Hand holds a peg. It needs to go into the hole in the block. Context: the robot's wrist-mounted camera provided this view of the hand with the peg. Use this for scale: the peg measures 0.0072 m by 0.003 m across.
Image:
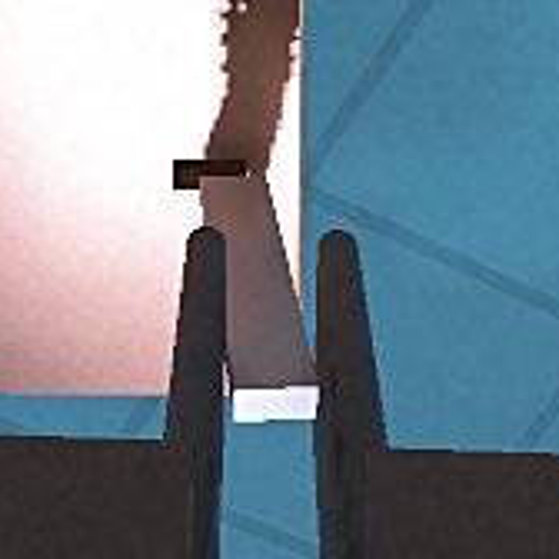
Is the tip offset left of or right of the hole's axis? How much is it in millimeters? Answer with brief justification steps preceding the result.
Tip at (233, 188), hole at (208, 174)
Gap along the axis ≈ 3.1 mm
Pushed straight in, it lands at (233, 173)
Its miss has a component of 24.8 px right
Scale that way ≈ 9.22 px/mm
Offset = 24.8 / 9.22 = 2.7 mm
Answer: Right, 2.7 mm
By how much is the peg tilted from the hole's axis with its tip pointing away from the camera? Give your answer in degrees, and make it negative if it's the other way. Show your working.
If it were straight, the peg would be seen about 32° from end-on
It's seen about 28° from end-on
Its tail end leans 32 - 28 = 4° toward the camera, so its tip points away from the camera
Answer: 4
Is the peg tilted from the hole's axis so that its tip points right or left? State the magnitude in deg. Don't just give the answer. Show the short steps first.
Tip at (233, 188)
30 mm back along its center line: (264, 342)
If it were straight, that would be at (229, 366)
The difference has a component of 34.2 px right
At about 11.07 px/mm, that's 34.2 / 11.07 = 3.1 mm
Its tail end leans asin(3.1 / 30) = 6° that way, so its tip points left
Answer: Left, 6°
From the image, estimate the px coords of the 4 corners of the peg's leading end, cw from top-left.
(199, 176), (267, 174), (266, 200), (199, 202)
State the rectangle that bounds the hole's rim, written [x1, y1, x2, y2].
[171, 159, 245, 189]
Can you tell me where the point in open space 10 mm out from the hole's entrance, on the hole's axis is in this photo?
(206, 226)
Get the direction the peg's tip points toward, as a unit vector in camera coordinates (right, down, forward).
[-0.05, -0.31, 0.95]
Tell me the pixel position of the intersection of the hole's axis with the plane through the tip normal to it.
(208, 190)
